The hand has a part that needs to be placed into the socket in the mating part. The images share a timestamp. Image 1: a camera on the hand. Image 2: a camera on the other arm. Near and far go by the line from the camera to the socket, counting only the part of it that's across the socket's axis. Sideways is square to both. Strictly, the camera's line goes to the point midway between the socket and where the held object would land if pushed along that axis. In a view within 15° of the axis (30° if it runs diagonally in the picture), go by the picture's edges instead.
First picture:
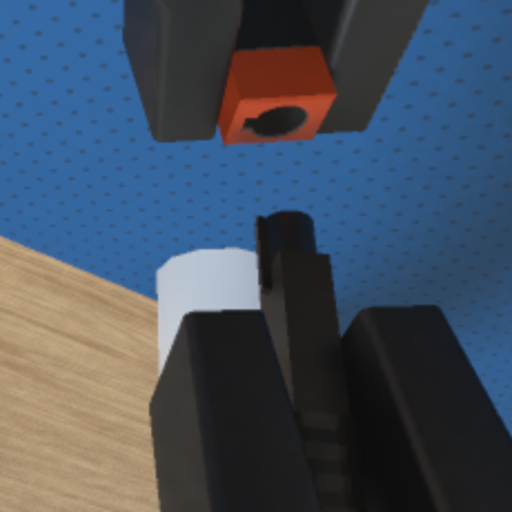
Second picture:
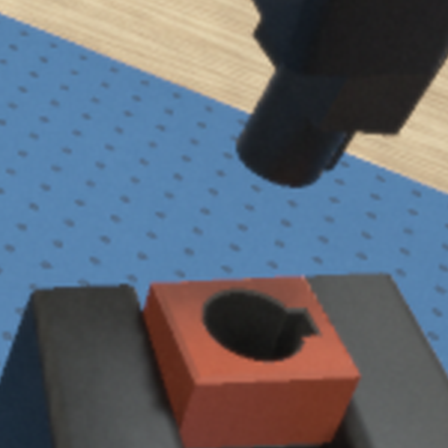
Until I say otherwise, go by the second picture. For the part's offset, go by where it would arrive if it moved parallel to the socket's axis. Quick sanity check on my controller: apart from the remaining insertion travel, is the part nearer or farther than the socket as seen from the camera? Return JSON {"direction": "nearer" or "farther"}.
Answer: {"direction": "farther"}
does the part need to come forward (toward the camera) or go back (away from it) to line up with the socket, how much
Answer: forward, 4.4 mm
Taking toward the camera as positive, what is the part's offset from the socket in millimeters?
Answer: -4.4 mm
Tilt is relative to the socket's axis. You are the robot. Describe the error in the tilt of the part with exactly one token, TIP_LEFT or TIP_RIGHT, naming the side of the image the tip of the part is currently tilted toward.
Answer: TIP_LEFT
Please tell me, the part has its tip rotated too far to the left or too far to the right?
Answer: Too far to the left.
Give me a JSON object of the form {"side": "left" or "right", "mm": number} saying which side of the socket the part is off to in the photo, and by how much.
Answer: {"side": "left", "mm": 2.1}
